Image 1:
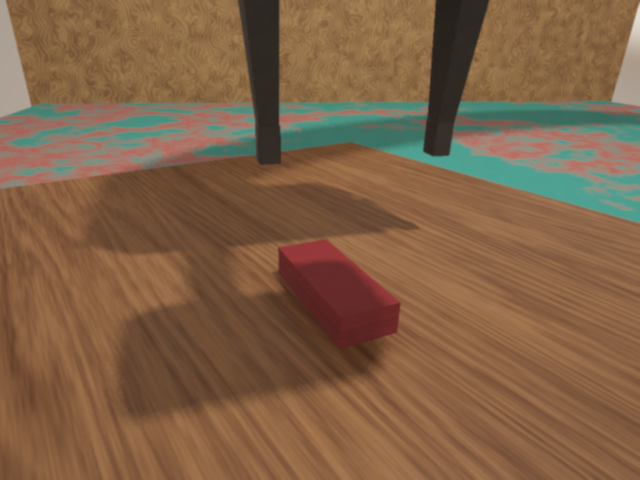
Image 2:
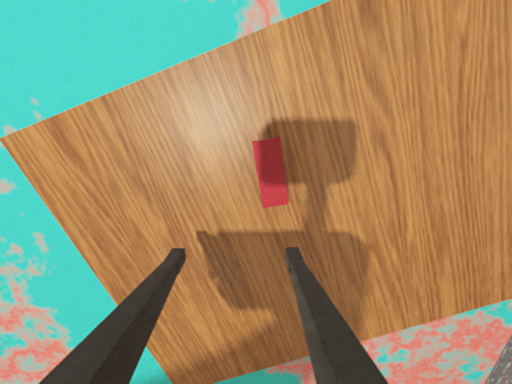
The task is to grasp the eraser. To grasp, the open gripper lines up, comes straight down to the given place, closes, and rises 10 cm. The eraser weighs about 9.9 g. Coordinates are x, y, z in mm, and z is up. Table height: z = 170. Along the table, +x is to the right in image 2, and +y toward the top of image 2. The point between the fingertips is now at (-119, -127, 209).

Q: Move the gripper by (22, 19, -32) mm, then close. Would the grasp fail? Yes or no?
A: Yes
